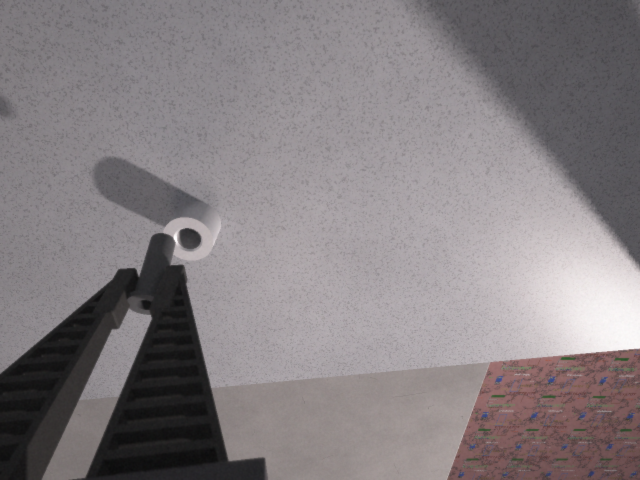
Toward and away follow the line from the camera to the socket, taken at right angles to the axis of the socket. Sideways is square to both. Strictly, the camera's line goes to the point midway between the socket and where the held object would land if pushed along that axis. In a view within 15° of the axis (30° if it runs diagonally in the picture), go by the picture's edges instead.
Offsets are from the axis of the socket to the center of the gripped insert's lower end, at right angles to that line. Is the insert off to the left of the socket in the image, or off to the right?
It's off to the left.

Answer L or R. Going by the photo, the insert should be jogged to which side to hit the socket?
R

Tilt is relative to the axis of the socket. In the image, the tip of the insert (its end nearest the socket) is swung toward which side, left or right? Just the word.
left

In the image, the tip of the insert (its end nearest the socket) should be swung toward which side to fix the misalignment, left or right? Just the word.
right

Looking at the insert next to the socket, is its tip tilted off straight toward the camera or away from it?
Its tip is tilted off toward the camera.

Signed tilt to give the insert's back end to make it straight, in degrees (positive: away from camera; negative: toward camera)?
-14°

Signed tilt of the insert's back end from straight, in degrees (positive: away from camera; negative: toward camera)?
+14°

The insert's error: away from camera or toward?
Toward the camera.
